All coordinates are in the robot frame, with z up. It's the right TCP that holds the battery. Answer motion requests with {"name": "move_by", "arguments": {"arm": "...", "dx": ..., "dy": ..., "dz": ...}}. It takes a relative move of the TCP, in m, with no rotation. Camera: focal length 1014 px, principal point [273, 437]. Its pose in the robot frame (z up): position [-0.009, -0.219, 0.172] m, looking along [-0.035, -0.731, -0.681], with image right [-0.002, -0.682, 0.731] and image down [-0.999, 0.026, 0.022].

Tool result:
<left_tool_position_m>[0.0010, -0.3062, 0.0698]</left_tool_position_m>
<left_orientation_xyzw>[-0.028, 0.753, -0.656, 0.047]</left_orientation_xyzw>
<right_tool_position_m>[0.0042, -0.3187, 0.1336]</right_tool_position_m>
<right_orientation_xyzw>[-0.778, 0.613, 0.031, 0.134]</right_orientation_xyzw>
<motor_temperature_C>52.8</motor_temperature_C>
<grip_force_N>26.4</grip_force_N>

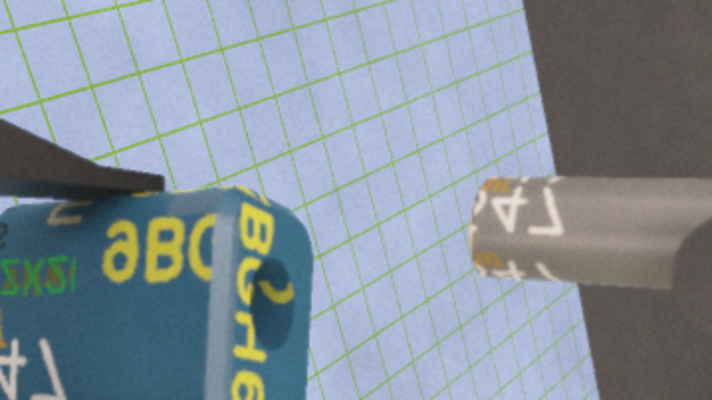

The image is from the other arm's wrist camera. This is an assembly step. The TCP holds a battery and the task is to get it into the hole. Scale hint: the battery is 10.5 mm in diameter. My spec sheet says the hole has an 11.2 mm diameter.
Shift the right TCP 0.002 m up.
{"name": "move_by", "arguments": {"arm": "right", "dx": 0.0000, "dy": 0.0000, "dz": 0.0020}}
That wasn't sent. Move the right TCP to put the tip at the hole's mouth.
{"name": "move_by", "arguments": {"arm": "right", "dx": -0.0067, "dy": 0.0045, "dz": -0.0265}}
